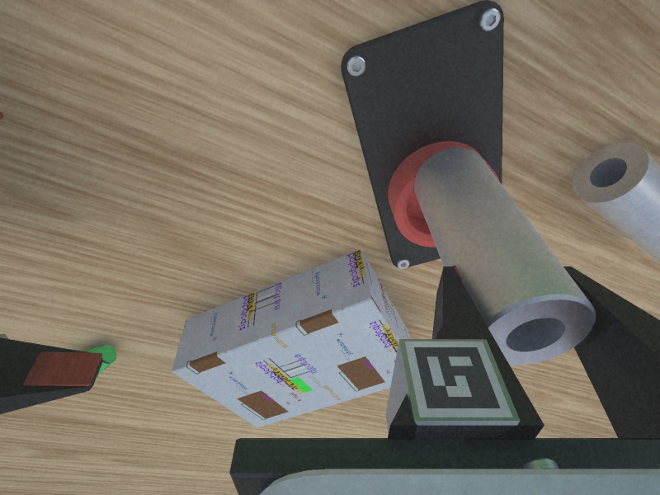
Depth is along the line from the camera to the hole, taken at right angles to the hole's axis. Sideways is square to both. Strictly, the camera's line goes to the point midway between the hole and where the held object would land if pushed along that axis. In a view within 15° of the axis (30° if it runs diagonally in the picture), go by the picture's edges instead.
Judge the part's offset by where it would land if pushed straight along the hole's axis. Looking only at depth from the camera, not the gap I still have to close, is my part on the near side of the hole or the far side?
It's on the near side.

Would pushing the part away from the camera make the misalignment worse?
No

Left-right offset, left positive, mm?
-5.9 mm

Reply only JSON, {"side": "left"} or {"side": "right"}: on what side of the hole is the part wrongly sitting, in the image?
{"side": "right"}

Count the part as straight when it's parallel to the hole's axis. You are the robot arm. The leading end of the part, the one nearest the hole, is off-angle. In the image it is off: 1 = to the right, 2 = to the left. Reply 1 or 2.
1
